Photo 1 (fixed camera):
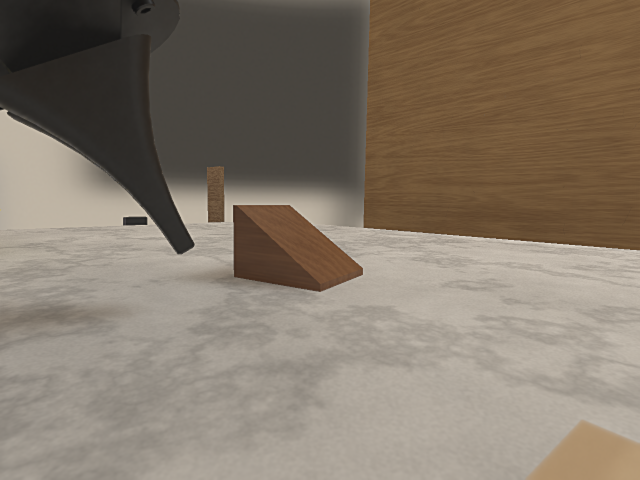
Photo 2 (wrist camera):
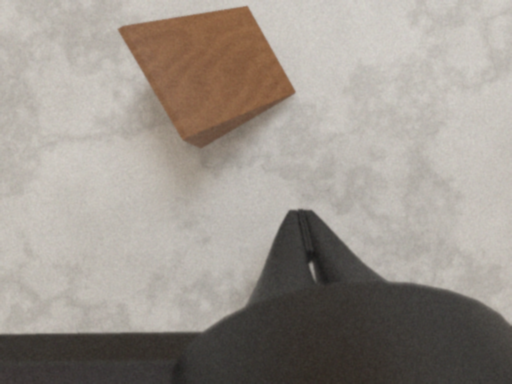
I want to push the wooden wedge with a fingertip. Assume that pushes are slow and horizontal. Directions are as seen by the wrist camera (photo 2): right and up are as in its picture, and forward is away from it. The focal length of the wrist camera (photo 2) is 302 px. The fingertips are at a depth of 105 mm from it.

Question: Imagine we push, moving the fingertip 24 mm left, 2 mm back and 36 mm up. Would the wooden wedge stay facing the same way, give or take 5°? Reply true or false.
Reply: true
